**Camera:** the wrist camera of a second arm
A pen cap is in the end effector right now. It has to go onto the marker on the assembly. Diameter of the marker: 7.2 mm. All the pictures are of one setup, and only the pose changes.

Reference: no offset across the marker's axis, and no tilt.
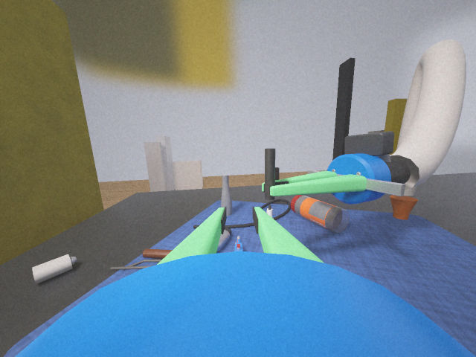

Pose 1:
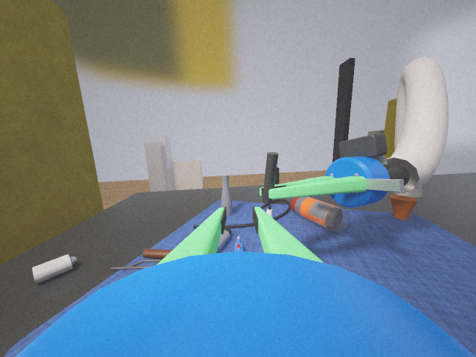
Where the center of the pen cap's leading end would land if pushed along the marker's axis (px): (267, 204)
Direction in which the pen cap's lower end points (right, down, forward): [-0.04, 0.93, 0.37]

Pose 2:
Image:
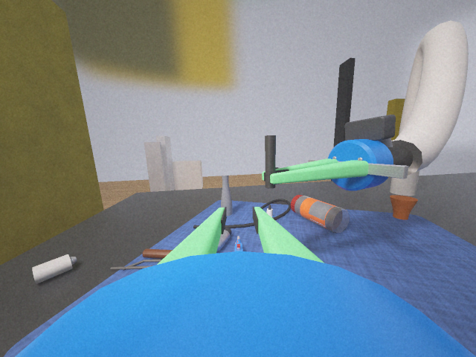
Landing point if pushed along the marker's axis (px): (270, 205)
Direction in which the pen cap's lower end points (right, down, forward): [0.03, 0.98, 0.19]

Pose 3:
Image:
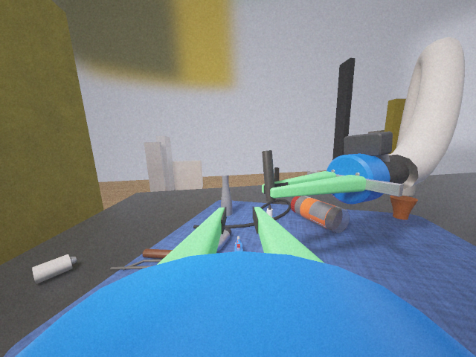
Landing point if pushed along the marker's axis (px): (270, 204)
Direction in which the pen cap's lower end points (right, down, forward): [0.08, 1.00, 0.04]

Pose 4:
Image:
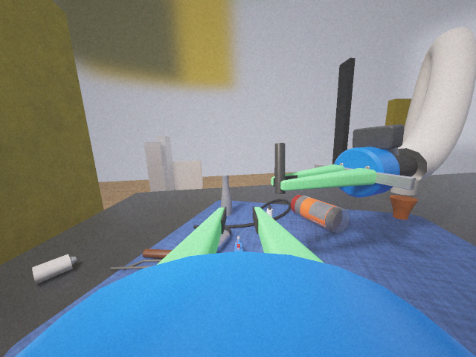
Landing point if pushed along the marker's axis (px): (279, 204)
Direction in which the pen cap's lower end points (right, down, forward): [0.01, 1.00, 0.01]

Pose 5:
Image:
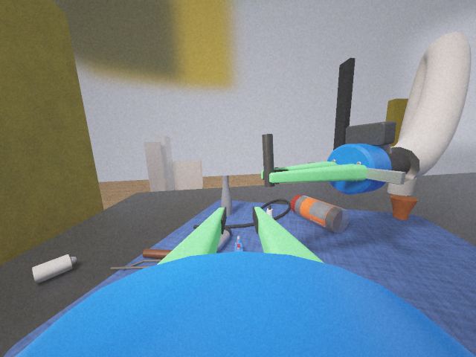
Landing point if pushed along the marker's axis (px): (269, 204)
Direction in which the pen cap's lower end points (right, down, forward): [0.07, 0.99, 0.14]

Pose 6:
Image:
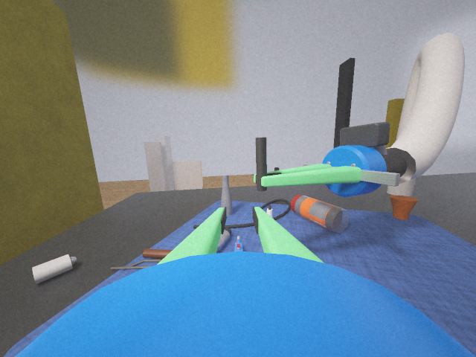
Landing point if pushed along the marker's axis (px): (261, 206)
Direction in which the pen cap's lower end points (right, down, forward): [0.05, 0.98, 0.22]

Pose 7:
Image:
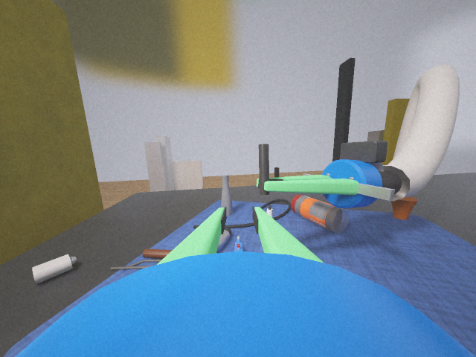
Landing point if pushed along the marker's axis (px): (264, 204)
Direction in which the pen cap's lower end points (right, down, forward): [0.03, 1.00, 0.07]
